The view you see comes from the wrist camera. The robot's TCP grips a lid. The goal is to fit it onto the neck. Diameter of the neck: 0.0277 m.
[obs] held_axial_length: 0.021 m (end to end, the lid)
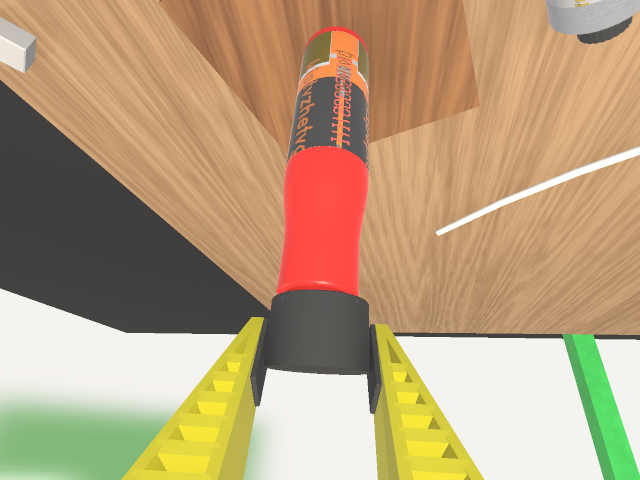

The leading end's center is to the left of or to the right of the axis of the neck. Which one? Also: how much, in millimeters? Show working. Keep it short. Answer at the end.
Leading end at (320, 303), neck at (317, 297)
Gap along the axis ≈ 2.1 mm
Pushed straight on, it lands at (320, 297)
Its miss has a component of 3.4 px right
Scale that way ≈ 2.98 px/mm
Offset = 3.4 / 2.98 = 1.1 mm
=> 1.1 mm right

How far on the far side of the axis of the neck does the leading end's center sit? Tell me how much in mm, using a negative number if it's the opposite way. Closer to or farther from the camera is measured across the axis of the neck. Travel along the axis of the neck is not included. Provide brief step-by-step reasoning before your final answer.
Leading end at (320, 303), neck at (317, 297)
Gap along the axis ≈ 2.1 mm
Pushed straight on, it lands at (320, 297)
Its miss has a component of 1.0 px to the near side
Scale that way ≈ 1.0 px/mm
Offset = 1.0 / 1.0 = 1.0 mm
=> -1.0

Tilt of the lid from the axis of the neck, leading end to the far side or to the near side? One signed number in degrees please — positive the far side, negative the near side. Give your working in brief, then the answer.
If it were straight, the lid would be seen about 72° from end-on
It's seen about 76° from end-on
Its tail end leans 76 - 72 = 4° to the far side, so its leading end points to the near side
=> -4

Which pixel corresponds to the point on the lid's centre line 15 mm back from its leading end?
(317, 350)

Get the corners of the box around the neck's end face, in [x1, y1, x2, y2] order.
[278, 283, 356, 310]

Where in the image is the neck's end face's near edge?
(318, 283)

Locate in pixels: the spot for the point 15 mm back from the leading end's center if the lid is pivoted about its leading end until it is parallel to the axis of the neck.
(316, 350)
